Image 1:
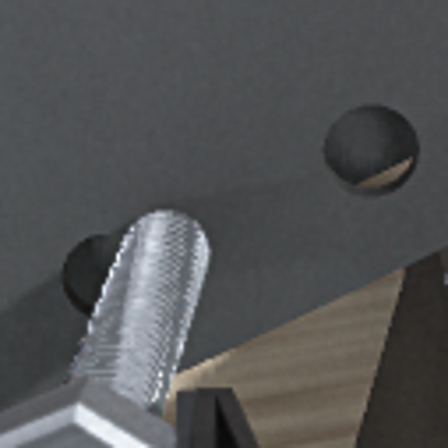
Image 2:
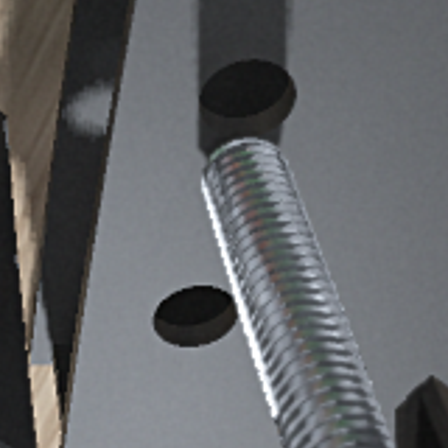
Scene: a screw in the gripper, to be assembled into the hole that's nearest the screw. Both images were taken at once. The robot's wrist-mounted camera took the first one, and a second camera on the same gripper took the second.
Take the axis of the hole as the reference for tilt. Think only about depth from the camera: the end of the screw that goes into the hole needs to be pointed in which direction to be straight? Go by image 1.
Away from the camera
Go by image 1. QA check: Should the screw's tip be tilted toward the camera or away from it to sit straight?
The tip should be tilted 2° away from the camera.
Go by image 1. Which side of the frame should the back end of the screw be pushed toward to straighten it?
Right
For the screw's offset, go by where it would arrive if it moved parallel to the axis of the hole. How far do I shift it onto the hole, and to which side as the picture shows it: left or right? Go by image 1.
6.0 mm to the left
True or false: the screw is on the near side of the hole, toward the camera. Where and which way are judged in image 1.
True
